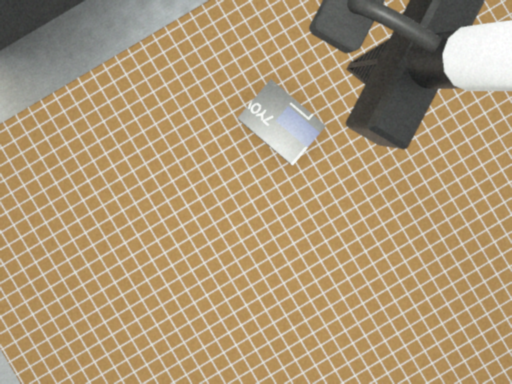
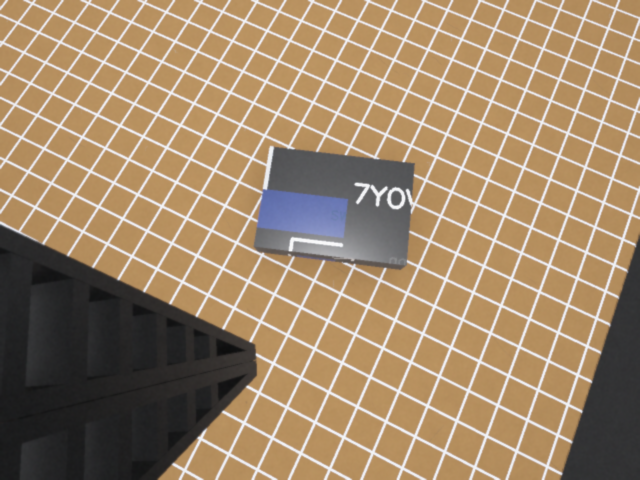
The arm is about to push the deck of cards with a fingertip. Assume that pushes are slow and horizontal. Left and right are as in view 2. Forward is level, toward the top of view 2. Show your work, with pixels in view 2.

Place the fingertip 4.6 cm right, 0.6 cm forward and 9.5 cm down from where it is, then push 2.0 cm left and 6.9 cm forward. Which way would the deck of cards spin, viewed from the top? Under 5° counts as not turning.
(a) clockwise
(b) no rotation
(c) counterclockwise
Center of mass: [335, 208]
Path: [361, 335] to [323, 211]
Looking along the push, its line passes 0.7 cm left of the center of mass.
Pushing on the left turns it clockwise.
Answer: a
